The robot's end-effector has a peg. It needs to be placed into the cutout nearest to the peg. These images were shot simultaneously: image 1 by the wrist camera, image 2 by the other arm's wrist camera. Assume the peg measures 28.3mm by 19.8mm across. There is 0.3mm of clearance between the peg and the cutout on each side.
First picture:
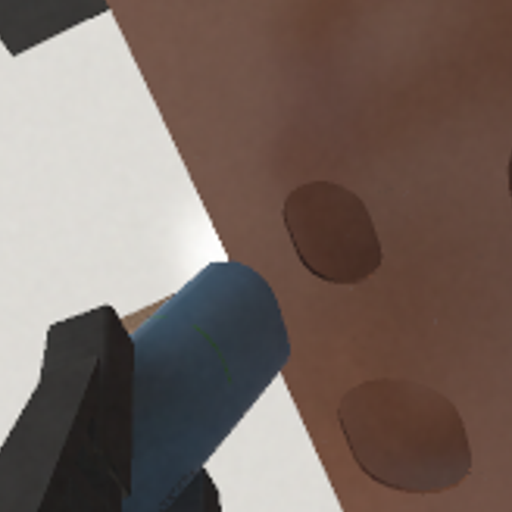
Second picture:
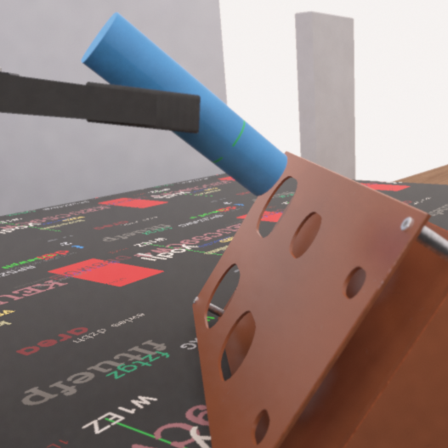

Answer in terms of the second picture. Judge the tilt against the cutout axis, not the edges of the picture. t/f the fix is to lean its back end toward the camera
false
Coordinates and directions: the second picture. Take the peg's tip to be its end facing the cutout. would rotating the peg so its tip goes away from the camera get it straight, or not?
no
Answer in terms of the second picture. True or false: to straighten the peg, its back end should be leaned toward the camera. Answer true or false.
false
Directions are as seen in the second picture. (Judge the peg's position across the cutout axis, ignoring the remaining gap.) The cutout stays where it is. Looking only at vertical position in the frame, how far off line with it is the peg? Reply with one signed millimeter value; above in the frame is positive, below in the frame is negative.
+13.1 mm
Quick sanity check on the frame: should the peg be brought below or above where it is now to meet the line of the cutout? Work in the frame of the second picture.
Below
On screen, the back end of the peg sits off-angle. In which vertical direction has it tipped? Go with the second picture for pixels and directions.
Up
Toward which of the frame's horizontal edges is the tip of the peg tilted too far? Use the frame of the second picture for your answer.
Toward the bottom edge
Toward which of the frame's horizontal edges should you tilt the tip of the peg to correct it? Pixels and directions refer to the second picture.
Toward the top edge
